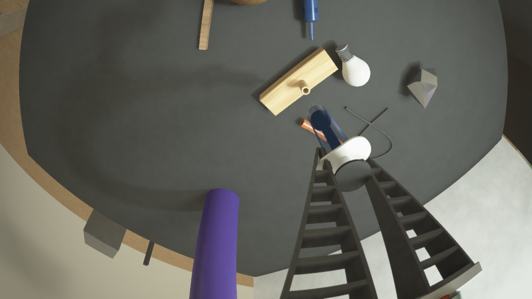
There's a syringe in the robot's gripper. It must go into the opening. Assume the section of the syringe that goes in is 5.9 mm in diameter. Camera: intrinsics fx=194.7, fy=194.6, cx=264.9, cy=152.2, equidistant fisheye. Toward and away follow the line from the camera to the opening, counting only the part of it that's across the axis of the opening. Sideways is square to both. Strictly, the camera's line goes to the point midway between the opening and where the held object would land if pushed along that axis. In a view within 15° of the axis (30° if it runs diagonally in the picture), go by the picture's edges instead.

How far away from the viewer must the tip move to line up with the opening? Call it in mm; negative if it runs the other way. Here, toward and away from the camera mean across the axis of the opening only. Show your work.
Tip at [311, 105], opening at [305, 90]
Gap along the axis ≈ 27.7 mm
Pushed straight in, it lands at [305, 94]
Its miss has a component of 3.3 px away from the viewer
Scale that way ≈ 0.82 px/mm
Offset = 3.3 / 0.82 = 4.0 mm
Answer: -4.0

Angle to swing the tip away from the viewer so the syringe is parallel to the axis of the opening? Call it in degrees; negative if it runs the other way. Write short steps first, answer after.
Tip at [311, 105]
50 mm back along its center line: [325, 128]
If it were straight, that would be at [324, 133]
The difference has a component of 4.1 px toward the viewer
At about 1.04 px/mm, that's 4.1 / 1.04 = 3.9 mm
Its tail end leans asin(3.9 / 50) = 4° that way, so its tip points away from the viewer
Answer: -4

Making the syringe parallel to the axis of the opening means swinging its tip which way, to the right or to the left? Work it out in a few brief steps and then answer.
Tip at [311, 105]
50 mm back along its center line: [325, 128]
If it were straight, that would be at [324, 133]
The difference has a component of 2.9 px to the right
At about 1.28 px/mm, that's 2.9 / 1.28 = 2.3 mm
Its tail end leans asin(2.3 / 50) = 3° that way, so its tip points to the left
Answer: Right

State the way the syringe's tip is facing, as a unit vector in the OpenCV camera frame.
[-0.01, -0.56, 0.83]
